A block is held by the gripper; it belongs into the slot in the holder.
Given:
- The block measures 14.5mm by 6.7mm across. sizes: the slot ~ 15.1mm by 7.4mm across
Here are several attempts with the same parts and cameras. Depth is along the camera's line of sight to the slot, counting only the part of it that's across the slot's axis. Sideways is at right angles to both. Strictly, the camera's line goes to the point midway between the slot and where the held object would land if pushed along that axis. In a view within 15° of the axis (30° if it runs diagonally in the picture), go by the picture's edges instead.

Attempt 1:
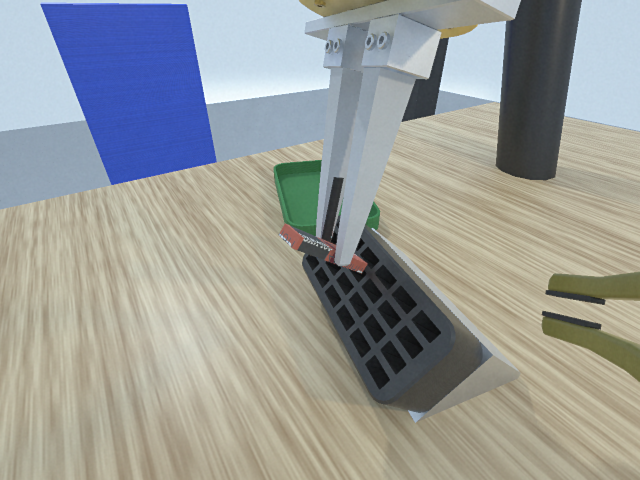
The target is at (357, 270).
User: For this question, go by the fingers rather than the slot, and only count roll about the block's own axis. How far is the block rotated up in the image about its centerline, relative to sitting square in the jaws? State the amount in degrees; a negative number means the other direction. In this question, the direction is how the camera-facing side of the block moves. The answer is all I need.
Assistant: -0.5
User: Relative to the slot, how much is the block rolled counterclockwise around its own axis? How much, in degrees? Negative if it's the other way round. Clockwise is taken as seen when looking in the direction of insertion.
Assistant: 9.6
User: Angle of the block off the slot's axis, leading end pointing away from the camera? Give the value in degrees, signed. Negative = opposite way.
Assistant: 8.3
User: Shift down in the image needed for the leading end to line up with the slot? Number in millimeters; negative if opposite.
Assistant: 4
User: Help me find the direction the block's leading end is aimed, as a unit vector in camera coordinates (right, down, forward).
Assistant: [0.64, 0.27, 0.72]

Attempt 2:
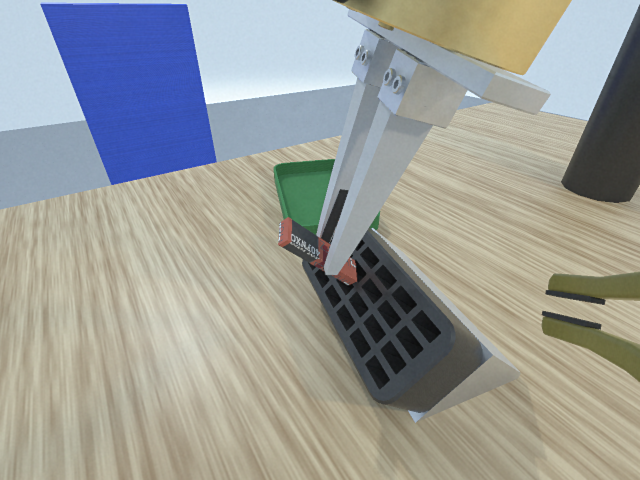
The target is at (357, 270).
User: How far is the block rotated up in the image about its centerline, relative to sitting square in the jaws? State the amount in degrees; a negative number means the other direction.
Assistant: -15.8
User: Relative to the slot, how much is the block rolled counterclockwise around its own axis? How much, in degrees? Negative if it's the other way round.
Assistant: -26.6
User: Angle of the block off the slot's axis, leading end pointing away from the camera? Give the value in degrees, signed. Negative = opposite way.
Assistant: 0.1
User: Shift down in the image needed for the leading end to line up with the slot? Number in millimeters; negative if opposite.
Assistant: -3
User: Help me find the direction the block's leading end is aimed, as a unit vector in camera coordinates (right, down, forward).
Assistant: [0.66, 0.43, 0.61]

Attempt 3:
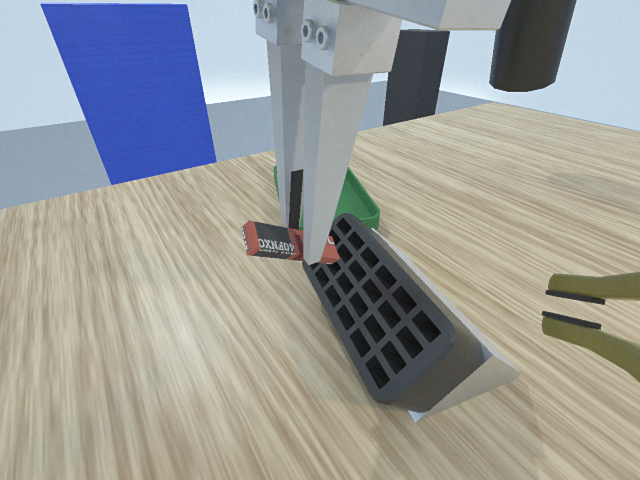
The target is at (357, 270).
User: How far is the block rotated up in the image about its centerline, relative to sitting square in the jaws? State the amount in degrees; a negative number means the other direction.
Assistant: -23.3
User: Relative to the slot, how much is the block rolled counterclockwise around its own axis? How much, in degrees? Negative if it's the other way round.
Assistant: -23.3
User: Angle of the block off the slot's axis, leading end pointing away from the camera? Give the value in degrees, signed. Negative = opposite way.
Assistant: 10.8
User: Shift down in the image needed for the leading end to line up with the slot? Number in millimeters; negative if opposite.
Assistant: 2
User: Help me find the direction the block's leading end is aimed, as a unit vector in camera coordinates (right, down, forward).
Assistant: [0.68, 0.12, 0.72]

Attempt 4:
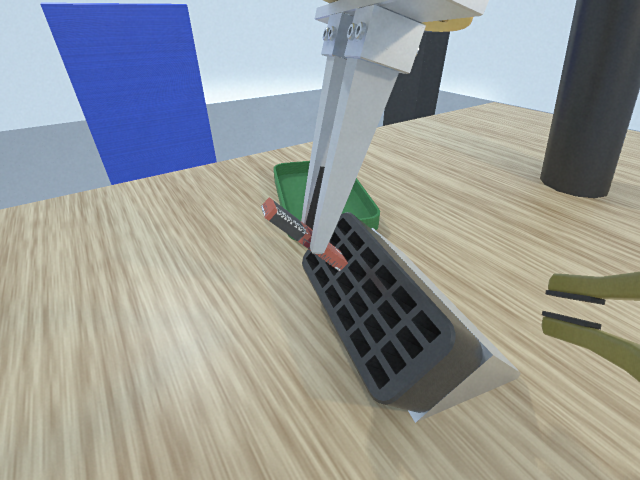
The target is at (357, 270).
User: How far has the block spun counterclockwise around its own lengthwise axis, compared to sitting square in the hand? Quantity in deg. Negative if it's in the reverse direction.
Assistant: 0.0
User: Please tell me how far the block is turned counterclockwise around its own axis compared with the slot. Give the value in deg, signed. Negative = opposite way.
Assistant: 0.0
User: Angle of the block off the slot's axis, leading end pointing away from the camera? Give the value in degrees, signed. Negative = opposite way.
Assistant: -5.2
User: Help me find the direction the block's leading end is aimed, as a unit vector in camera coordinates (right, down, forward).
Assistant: [0.67, 0.51, 0.54]

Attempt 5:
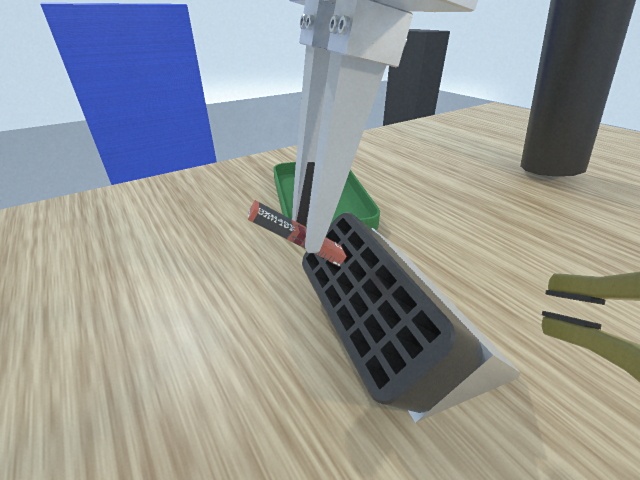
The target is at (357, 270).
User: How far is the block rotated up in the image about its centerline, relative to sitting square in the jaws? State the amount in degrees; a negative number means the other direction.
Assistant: 1.3
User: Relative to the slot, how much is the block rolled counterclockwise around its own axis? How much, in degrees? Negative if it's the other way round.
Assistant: 0.0
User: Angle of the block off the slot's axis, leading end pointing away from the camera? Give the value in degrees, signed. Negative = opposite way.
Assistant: -17.0
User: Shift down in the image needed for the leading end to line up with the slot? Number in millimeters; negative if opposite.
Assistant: 2
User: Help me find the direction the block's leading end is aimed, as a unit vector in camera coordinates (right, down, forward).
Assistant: [0.83, 0.44, 0.35]

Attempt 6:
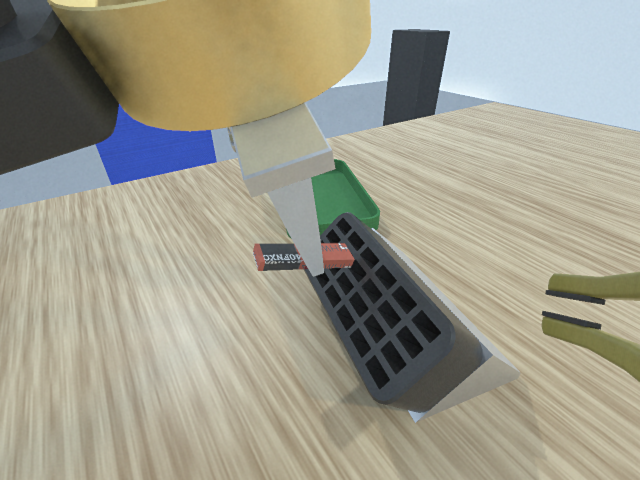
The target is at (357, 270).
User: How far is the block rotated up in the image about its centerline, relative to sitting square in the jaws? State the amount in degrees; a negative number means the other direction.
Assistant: 7.7
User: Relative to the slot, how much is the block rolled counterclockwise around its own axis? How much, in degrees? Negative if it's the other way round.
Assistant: -7.2
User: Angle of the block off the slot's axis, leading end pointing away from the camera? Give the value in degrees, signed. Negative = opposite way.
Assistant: -7.3
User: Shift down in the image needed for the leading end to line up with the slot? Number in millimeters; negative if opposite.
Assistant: 5
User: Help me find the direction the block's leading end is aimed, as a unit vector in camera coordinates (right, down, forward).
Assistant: [0.90, 0.00, 0.45]
